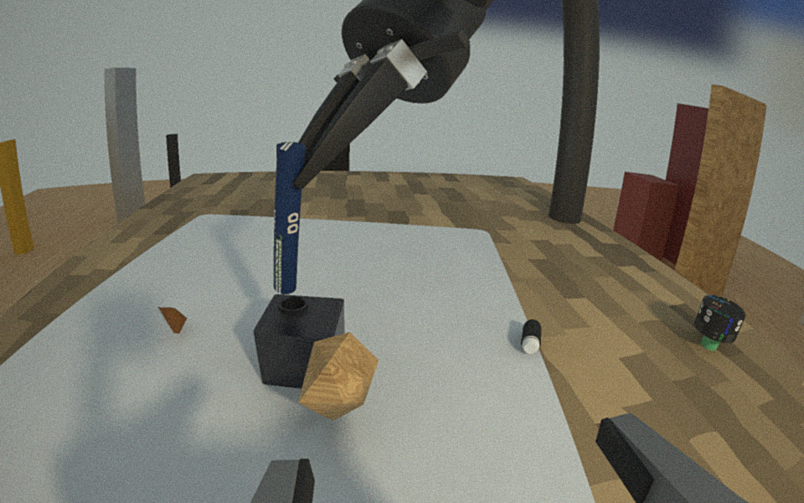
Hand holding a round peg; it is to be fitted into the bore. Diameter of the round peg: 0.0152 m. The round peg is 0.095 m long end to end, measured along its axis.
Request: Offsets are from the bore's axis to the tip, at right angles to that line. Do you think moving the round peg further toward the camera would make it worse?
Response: No

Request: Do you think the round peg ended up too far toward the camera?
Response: No

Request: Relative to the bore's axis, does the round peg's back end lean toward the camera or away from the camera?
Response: Toward

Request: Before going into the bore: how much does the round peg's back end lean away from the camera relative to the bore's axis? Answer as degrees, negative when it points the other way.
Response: -12

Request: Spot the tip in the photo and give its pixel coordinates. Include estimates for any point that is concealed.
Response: [285, 286]

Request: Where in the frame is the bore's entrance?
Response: [292, 302]

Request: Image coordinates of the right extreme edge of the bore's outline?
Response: [304, 302]

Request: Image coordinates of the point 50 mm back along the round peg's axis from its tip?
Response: [287, 219]

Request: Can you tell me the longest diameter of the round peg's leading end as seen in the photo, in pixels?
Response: 23 px

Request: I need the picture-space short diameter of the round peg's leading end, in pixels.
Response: 15 px

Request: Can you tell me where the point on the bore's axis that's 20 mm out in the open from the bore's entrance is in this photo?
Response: [290, 275]

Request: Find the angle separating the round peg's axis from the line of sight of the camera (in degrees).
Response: 51 degrees

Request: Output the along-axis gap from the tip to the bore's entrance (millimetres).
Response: 11 mm

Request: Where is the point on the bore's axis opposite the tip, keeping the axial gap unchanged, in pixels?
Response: [291, 287]

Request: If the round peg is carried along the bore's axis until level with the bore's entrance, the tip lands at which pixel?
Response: [286, 301]
